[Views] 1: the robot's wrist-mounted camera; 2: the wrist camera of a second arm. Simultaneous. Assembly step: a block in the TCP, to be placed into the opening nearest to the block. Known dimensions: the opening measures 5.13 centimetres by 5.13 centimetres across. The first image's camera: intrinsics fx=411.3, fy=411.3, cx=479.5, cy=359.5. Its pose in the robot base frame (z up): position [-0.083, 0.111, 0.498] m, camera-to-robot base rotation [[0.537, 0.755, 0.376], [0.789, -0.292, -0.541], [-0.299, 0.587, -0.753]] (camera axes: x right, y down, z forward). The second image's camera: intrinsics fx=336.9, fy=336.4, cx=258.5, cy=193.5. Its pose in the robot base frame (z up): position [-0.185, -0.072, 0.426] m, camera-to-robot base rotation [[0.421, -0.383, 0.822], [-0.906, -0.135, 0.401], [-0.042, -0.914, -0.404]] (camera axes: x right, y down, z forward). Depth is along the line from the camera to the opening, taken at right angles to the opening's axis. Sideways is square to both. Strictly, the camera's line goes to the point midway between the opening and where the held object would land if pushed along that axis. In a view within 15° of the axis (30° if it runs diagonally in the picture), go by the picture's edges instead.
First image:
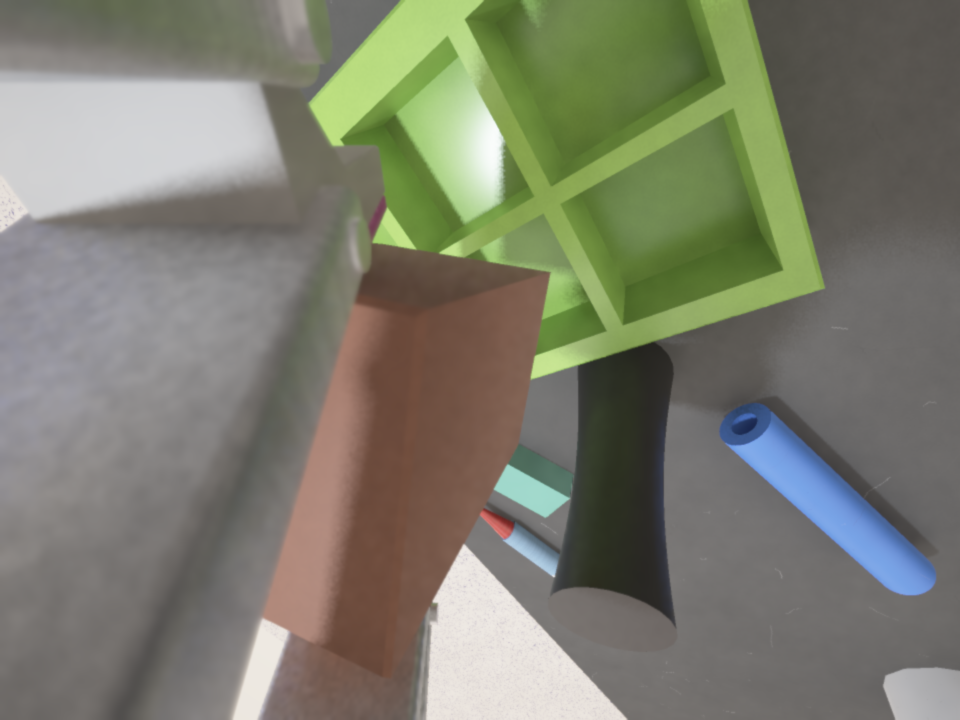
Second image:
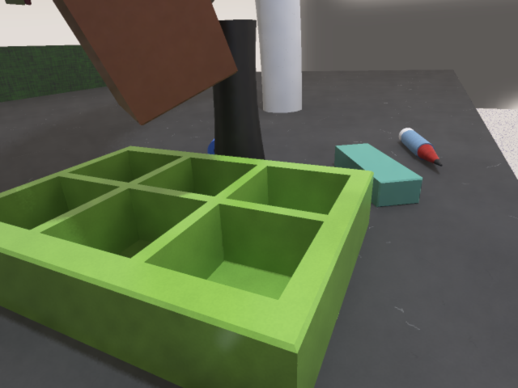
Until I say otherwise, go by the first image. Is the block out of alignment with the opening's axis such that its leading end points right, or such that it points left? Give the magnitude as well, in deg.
11 deg right
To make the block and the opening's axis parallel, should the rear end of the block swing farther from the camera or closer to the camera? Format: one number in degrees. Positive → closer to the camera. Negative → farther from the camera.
-19
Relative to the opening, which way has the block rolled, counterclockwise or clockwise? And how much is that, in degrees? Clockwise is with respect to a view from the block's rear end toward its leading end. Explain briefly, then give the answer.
Across its leading end, its midline runs from (441, 418) to (461, 259)
Matched to the opening, that would run from (486, 417) to (414, 268)
So it's rolled about 35° clockwise
=> 35 deg clockwise
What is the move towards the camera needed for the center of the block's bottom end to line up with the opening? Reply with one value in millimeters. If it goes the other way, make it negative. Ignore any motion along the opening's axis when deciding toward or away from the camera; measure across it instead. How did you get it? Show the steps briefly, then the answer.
The first image: leading end at (451, 343), opening at (518, 302)
The second image: leading end at (174, 90), opening at (200, 173)
Let g be the gap along the axis, d the offset away from the first image's camera, and s the offset to the right in the first image
s ≈ -13.1 mm
In the first image it looks 19.3 mm out along the axis: 0.53 g + 0.85 d + 0.06 s = 19.3
In the second image it looks 42.6 mm out along the axis: 0.94 g - 0.02 d + 0.34 s = 42.6
Solving: g = 49.9 mm, d = -7.5 mm
=> -7.5
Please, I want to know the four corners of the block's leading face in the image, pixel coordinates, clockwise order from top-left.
(384, 246), (547, 274), (516, 439), (374, 398)
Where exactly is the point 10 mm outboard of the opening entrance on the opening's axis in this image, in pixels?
(512, 314)
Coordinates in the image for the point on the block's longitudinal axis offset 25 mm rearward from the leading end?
(410, 365)
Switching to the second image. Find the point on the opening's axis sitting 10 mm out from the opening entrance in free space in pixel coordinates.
(198, 157)
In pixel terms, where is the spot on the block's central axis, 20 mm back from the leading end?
(153, 50)
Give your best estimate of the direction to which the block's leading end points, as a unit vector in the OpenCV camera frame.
[0.33, 0.74, 0.58]
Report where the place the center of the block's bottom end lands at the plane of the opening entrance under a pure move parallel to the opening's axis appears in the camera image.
(187, 182)
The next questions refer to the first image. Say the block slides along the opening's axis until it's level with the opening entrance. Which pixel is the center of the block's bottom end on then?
(496, 271)
